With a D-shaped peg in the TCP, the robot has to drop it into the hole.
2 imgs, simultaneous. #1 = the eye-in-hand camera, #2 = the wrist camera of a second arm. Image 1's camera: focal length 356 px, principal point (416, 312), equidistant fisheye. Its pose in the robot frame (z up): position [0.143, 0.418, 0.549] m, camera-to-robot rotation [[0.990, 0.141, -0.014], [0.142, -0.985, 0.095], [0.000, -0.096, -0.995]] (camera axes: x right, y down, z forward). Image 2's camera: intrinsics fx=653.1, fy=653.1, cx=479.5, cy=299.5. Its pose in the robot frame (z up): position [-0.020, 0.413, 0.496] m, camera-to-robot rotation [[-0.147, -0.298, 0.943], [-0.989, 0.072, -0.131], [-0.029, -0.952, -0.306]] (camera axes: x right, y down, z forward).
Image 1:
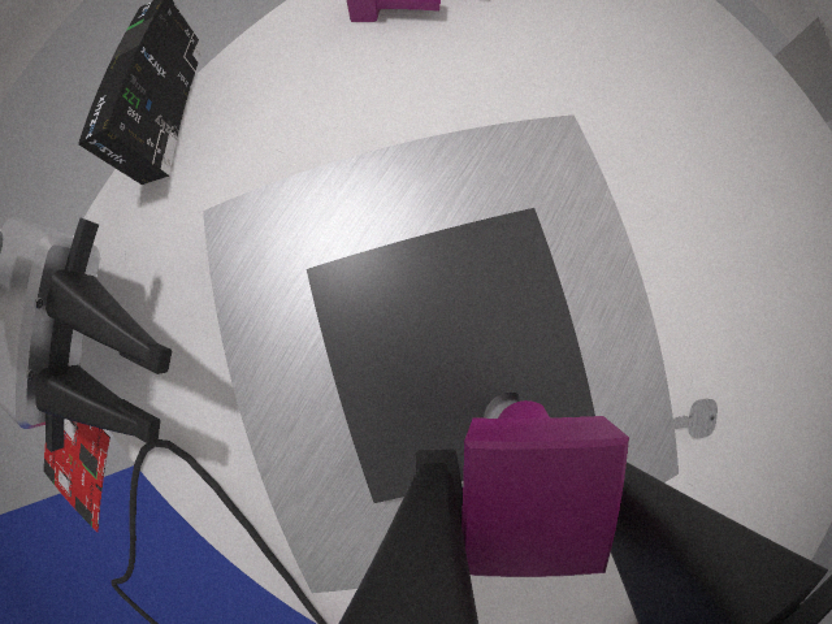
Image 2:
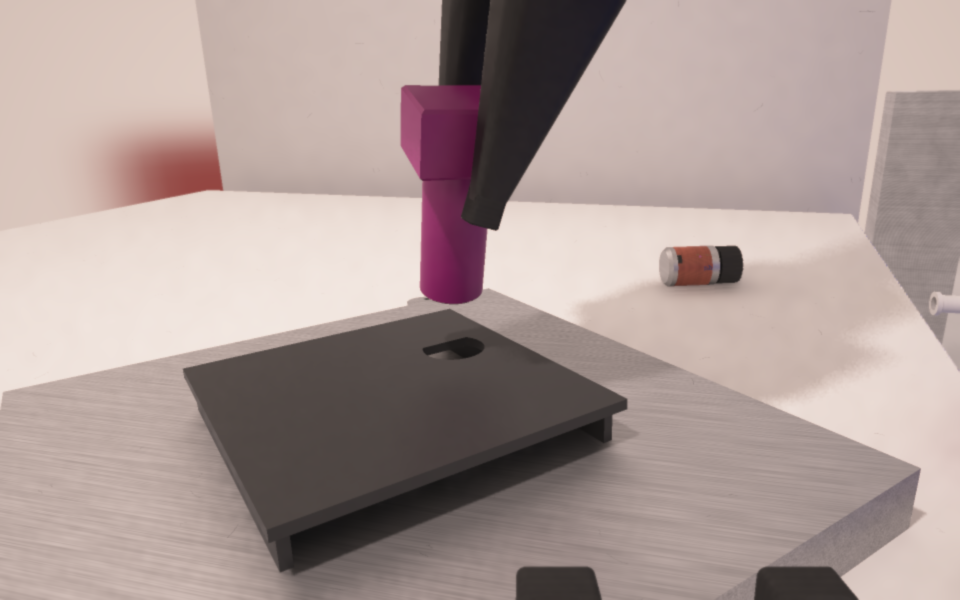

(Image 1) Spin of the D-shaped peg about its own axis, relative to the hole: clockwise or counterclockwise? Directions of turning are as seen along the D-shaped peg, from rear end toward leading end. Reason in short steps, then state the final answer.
Across its leading end, its midline runs from (502, 429) to (546, 429)
Matched to the hole, that would run from (503, 435) to (546, 423)
So it's rolled about 16° clockwise
Answer: Clockwise
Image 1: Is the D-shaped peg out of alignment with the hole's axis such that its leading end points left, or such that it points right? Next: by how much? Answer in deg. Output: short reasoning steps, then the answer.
Leading end at (524, 429)
50 mm back along its center line: (537, 492)
If it were straight, that would be at (593, 480)
The difference has a component of 52.6 px left
At about 4.43 px/mm, that's 52.6 / 4.43 = 11.9 mm
Its rear end leans asin(11.9 / 50) = 14° that way, so its leading end points right
Answer: Right, 14°
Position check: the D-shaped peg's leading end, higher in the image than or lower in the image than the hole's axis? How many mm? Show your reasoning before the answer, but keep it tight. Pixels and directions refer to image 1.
Leading end at (524, 429), hole at (509, 418)
Gap along the axis ≈ 20.5 mm
Pushed straight in, it lands at (509, 418)
Its miss has a component of 0.1 px down in the image
Scale that way ≈ 2.47 px/mm
Offset = 0.1 / 2.47 = 0.0 mm
Answer: 0.0 mm
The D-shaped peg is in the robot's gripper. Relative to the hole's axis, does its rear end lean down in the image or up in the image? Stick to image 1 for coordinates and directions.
Down
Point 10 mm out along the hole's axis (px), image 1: (516, 423)
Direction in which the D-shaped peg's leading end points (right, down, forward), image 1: [0.24, 0.06, 0.97]
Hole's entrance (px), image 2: (453, 347)
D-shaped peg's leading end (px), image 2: (451, 288)
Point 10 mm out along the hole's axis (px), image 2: (452, 319)
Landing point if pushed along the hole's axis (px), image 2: (453, 347)
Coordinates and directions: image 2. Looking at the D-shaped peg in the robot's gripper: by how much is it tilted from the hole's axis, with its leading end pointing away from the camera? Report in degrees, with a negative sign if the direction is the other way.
13
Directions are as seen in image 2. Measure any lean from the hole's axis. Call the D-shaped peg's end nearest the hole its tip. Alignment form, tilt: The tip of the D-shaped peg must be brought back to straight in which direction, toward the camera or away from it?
The tip must be brought back 13° toward the camera.
